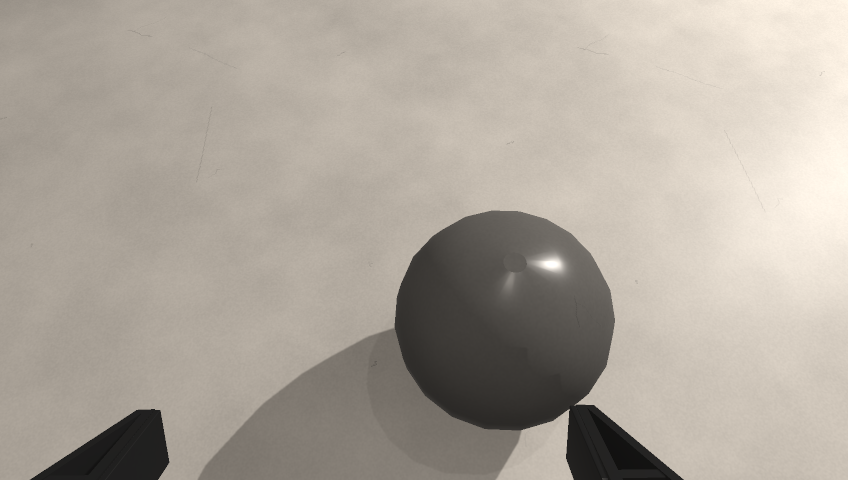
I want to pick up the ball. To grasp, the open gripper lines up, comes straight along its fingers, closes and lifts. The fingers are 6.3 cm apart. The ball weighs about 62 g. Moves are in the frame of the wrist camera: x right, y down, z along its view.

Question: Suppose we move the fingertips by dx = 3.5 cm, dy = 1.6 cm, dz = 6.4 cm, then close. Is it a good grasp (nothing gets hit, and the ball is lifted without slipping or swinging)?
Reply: No.

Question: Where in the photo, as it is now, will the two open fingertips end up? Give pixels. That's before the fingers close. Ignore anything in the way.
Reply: (403, 412) and (636, 409)

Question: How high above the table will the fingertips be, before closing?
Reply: 1.6 cm
